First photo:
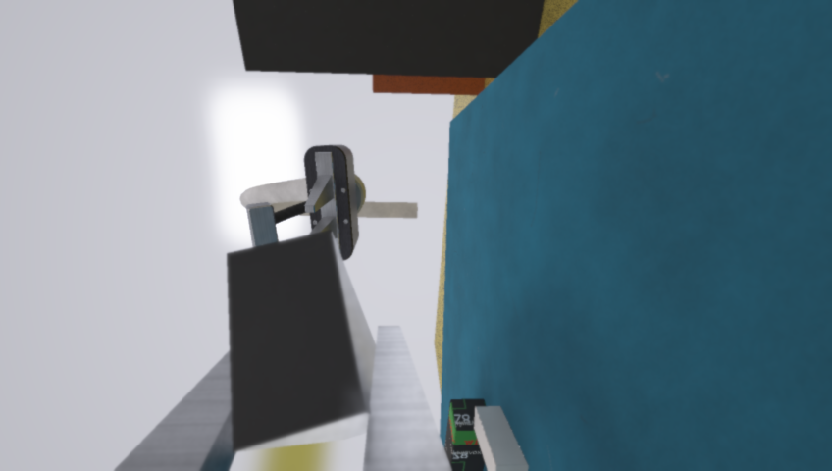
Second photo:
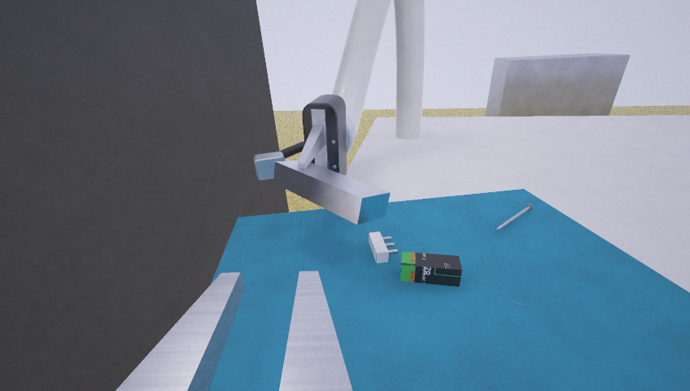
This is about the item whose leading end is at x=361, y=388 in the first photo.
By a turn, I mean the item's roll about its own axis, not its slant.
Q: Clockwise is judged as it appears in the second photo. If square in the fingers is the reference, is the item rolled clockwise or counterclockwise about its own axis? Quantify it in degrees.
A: clockwise, 14 deg
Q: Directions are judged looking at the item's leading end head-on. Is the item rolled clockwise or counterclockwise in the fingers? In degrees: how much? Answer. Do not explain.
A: clockwise, 14 deg
